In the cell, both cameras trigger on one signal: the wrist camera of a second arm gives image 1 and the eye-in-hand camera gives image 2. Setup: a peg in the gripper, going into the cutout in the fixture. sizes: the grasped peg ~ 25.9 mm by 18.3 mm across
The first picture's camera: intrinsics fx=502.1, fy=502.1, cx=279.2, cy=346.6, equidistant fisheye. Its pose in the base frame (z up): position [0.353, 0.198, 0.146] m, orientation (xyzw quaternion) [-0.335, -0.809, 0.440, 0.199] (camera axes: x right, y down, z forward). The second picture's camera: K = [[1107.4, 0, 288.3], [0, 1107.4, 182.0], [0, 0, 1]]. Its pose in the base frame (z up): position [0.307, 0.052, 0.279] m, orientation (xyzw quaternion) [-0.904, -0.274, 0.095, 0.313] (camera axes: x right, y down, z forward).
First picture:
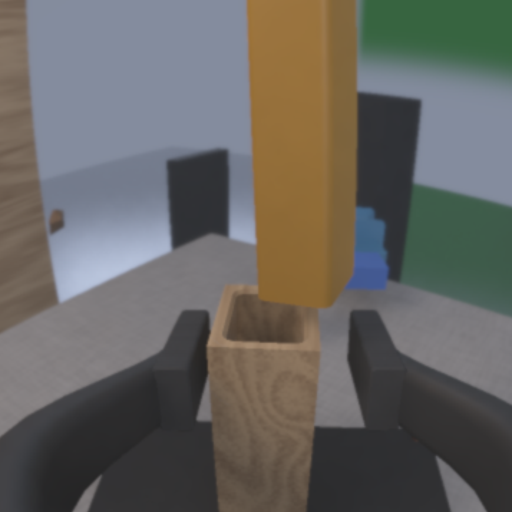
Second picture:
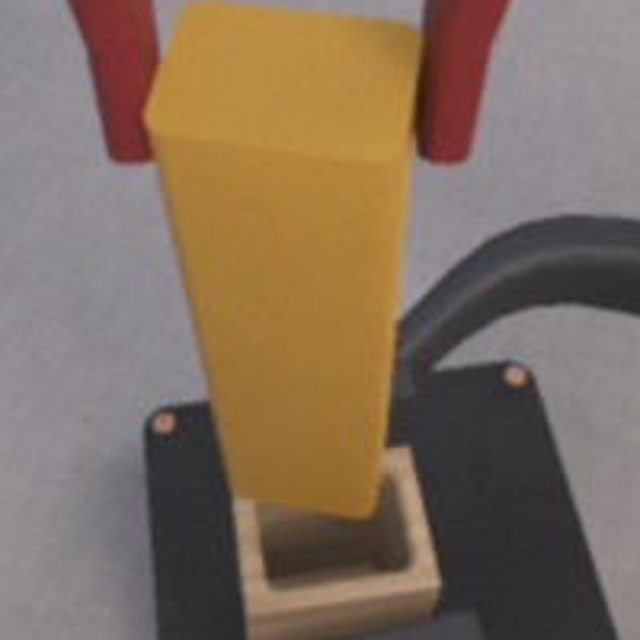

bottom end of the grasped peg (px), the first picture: (308, 284)
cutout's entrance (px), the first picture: (267, 313)
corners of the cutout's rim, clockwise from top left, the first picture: (236, 290), (303, 292), (304, 341), (224, 338)
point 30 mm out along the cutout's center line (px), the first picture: (269, 199)
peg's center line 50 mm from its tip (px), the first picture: (306, 81)
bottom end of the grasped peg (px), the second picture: (308, 458)
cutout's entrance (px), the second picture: (331, 526)
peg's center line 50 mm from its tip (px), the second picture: (300, 329)
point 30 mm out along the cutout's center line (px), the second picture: (337, 455)
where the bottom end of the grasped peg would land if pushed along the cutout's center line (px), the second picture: (307, 475)
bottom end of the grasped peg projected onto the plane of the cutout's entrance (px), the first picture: (307, 310)

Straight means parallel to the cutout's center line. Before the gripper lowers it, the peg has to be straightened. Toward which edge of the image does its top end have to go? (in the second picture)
Right

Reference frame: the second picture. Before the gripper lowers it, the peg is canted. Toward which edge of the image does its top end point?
Left

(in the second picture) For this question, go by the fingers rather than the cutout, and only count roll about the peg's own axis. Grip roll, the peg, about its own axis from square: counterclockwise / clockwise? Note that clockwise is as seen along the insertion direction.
clockwise

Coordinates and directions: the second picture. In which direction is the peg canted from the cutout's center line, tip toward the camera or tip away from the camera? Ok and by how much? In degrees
away, 3.6°

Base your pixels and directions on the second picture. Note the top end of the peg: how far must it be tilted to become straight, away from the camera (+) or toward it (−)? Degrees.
3.6°

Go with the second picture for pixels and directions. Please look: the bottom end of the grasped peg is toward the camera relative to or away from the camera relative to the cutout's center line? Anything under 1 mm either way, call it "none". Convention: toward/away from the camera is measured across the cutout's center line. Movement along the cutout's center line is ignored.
away

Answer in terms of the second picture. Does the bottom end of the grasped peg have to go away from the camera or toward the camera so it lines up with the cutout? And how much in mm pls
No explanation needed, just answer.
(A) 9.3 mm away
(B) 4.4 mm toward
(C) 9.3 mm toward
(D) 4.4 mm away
C

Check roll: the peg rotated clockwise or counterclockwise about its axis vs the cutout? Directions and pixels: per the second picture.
clockwise

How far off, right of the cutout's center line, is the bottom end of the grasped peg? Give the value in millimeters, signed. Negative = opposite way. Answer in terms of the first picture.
10.1

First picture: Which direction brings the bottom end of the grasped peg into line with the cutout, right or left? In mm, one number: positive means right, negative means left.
-10.1

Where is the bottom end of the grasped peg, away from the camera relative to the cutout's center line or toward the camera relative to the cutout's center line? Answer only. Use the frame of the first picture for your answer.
away

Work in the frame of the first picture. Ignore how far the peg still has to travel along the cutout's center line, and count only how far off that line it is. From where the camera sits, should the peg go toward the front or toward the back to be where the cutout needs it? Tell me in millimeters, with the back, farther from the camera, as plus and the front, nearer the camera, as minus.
-2.7 mm
